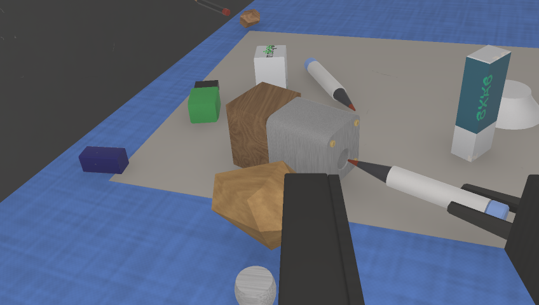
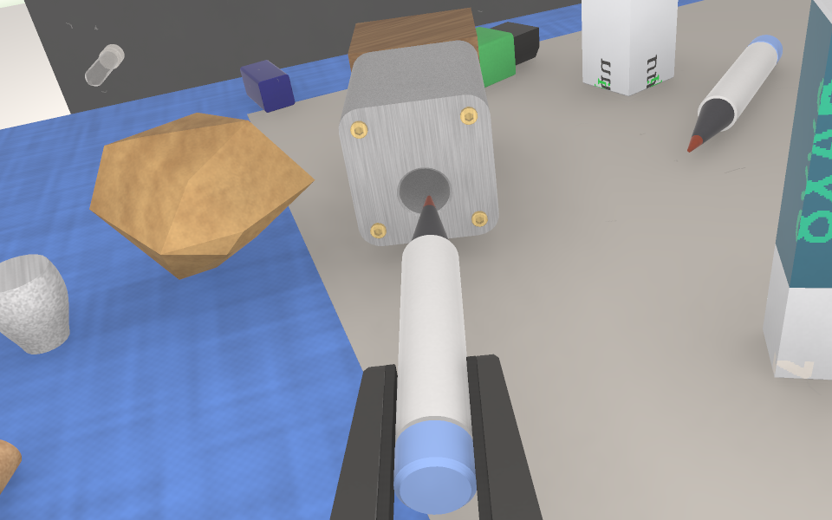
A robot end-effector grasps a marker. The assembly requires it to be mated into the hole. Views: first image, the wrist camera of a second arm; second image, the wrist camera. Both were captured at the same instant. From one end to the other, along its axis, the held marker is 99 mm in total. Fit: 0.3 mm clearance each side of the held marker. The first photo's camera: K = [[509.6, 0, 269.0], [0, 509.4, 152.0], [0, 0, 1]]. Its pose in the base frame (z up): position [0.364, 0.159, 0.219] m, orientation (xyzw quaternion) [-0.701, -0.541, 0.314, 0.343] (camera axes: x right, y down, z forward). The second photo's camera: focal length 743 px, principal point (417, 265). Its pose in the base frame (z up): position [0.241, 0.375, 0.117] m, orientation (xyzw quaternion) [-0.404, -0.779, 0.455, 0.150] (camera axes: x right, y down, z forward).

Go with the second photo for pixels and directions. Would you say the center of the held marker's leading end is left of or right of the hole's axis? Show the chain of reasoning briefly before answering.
Leading end at (429, 197), hole at (424, 192)
Gap along the axis ≈ 2.5 mm
Pushed straight in, it lands at (428, 193)
Its miss has a component of 4.2 px right
Scale that way ≈ 3.67 px/mm
Offset = 4.2 / 3.67 = 1.1 mm
=> Right
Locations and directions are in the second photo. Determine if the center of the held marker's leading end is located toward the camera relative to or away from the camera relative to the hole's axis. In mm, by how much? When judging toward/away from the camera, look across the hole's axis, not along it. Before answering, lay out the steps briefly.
The second photo: leading end at (429, 197), hole at (424, 192)
The first photo: leading end at (348, 160), hole at (343, 159)
Let g be the gap along the axis, d the offset away from the second photo's camera, and s the offset to the right in the second photo
s ≈ 1.2 mm
In the second photo it looks 1.3 mm out along the axis: 0.46 g + 0.89 d - 0.01 s = 1.3
In the first photo it looks 2.7 mm out along the axis: 0.91 g + 0.23 d + 0.35 s = 2.7
Solving: g = 2.5 mm, d = 0.2 mm
=> 0.2 mm away
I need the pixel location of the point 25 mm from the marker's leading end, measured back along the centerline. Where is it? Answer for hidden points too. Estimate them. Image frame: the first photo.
(382, 172)
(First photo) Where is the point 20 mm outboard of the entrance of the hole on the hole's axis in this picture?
(371, 169)
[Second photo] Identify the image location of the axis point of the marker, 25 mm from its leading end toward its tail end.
(430, 246)
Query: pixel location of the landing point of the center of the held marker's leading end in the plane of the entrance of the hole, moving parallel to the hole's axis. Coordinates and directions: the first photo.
(344, 158)
